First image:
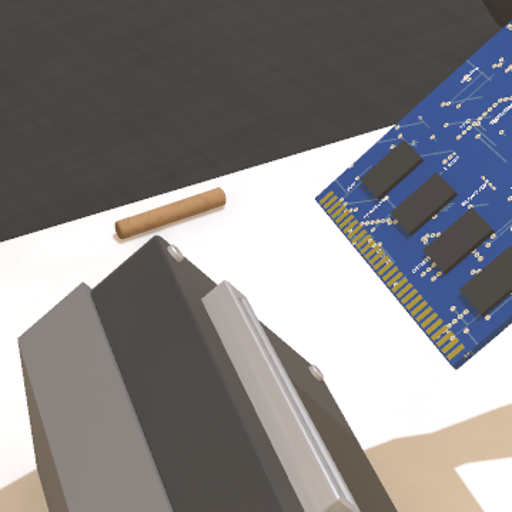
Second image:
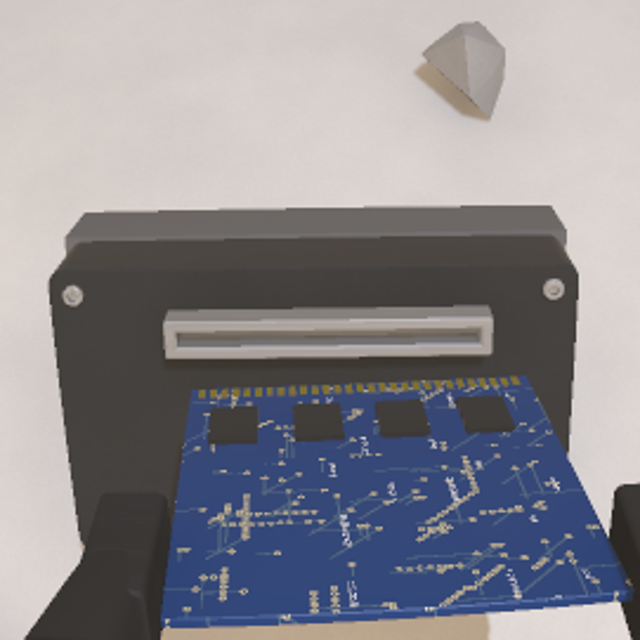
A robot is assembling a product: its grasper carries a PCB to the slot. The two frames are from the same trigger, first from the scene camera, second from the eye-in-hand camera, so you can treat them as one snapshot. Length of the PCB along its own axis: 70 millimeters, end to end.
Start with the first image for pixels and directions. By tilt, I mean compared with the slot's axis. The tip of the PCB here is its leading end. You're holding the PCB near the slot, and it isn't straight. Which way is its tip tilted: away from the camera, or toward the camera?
toward
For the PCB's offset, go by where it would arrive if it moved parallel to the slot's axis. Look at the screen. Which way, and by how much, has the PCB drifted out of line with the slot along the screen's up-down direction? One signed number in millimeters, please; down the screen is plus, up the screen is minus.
-5.8 mm
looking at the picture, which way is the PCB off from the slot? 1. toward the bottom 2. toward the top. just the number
2
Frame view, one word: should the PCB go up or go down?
down
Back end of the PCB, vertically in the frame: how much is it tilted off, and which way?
2.6°, up
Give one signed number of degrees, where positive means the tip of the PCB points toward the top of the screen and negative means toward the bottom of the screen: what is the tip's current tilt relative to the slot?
-2.6
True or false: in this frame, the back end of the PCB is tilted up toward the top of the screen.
True
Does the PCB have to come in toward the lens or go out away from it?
in
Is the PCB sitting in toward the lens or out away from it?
out
